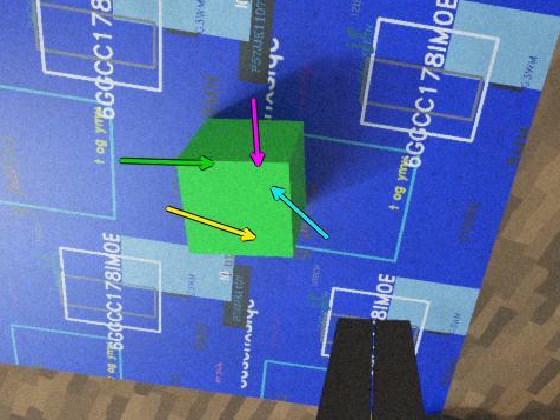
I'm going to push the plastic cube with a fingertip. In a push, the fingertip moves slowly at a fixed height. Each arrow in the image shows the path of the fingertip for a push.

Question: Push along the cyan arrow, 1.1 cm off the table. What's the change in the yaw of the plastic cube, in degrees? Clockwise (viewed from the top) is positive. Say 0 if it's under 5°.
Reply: 0
